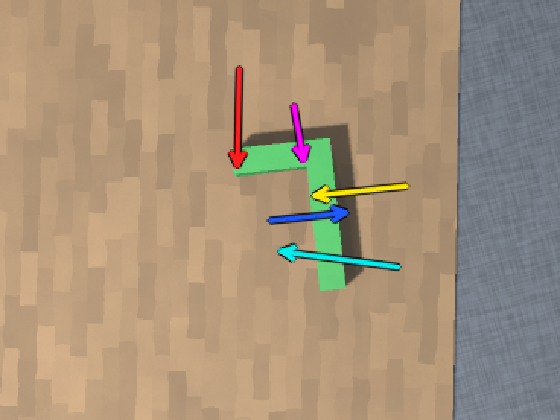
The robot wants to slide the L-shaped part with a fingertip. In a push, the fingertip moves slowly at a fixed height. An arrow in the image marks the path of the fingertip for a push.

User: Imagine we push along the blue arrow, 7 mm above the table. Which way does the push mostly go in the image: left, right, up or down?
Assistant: right

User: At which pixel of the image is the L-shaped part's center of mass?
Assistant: (307, 196)

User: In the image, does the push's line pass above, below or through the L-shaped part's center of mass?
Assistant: Below it

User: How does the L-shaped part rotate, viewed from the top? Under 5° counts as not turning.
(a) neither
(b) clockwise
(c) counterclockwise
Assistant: c
